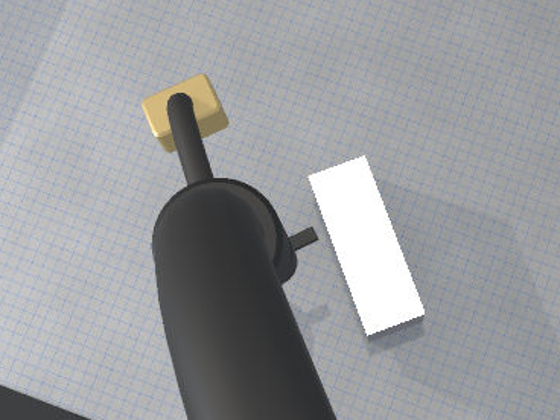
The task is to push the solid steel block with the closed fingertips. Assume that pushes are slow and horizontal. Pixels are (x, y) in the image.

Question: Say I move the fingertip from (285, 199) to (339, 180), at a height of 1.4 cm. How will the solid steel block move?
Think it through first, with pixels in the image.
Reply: In the image, it goes mostly right.
The center of mass is at (366, 250). Projected to the push's height, it's at (367, 254).
The push's line passes above the center of mass.
Pushing right, above the center of mass, turns it clockwise.
Answer: It slides, and turns clockwise by about 25° (seen from above).
